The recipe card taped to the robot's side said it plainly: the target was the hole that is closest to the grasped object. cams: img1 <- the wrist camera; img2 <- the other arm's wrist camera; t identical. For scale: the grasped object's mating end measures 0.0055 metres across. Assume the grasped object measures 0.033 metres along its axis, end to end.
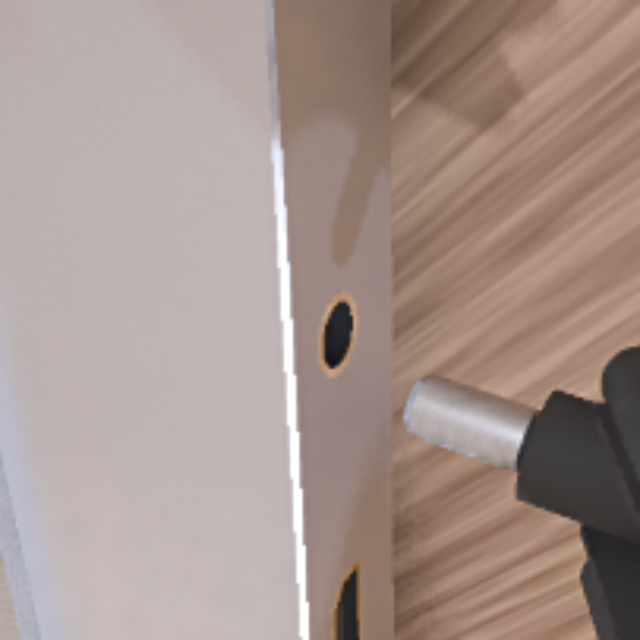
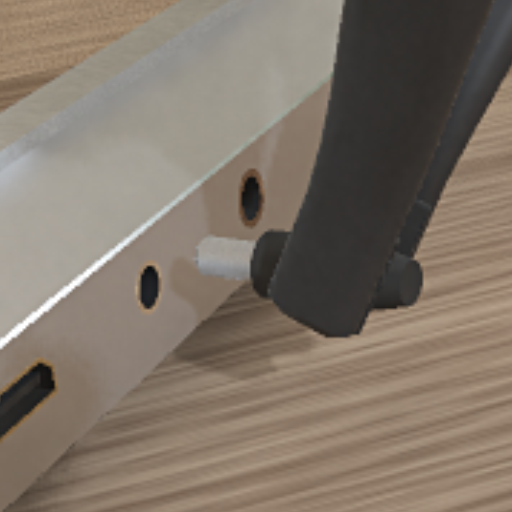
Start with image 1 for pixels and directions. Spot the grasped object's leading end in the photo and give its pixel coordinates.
(414, 401)
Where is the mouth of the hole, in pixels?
(337, 334)
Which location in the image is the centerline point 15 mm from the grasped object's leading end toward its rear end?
(584, 461)
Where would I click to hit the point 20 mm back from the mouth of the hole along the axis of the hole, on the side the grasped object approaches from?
(550, 375)
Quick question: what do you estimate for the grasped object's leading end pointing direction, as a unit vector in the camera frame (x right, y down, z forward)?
[-0.90, -0.34, 0.29]
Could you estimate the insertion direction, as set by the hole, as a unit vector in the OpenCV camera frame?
[-0.90, -0.22, 0.37]
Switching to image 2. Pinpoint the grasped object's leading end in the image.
(202, 255)
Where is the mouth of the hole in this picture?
(149, 287)
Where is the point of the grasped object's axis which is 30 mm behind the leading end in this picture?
(391, 280)
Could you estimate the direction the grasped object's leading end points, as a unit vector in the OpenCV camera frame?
[-0.86, -0.14, 0.49]
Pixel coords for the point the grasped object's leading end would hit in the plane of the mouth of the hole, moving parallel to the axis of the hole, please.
(137, 250)
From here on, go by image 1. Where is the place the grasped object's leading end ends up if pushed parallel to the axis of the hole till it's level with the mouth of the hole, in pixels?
(306, 378)
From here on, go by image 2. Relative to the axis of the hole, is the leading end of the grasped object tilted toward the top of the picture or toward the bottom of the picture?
up
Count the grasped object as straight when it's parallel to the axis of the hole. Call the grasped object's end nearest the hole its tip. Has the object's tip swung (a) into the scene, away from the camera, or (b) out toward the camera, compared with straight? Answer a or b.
a
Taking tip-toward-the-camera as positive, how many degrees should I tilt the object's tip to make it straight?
8 degrees
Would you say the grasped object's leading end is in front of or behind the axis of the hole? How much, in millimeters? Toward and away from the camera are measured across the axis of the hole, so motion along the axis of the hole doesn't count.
in front, 4 mm
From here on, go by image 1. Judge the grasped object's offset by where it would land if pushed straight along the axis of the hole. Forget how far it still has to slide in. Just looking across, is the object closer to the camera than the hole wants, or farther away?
closer
